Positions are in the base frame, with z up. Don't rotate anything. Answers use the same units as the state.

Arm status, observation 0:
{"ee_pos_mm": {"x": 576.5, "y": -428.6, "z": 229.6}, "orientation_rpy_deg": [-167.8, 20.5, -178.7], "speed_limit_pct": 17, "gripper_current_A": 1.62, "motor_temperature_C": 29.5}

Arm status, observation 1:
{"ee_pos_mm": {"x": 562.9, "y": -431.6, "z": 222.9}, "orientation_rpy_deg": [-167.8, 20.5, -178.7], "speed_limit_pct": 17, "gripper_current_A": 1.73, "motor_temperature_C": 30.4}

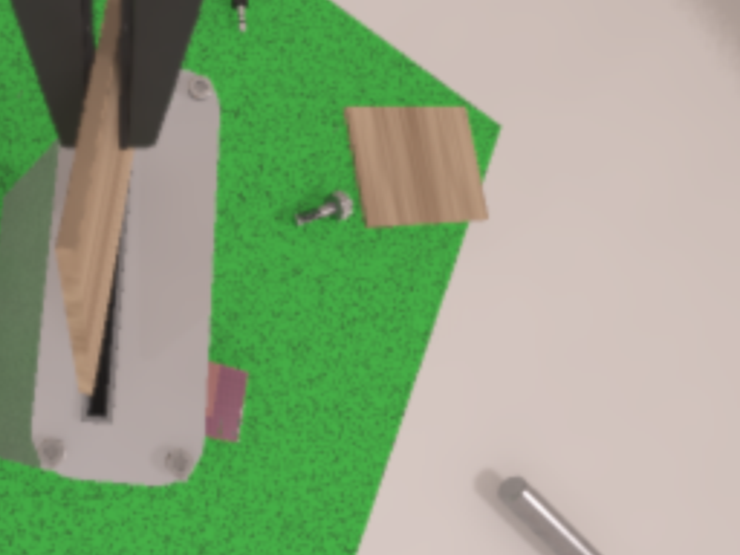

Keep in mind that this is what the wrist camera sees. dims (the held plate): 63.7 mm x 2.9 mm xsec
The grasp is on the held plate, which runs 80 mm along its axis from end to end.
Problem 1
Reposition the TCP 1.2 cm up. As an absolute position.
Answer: {"x": 562.9, "y": -431.6, "z": 234.9}
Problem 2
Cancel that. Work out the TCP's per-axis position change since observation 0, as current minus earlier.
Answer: {"x": -13.6, "y": -3.0, "z": -6.7}
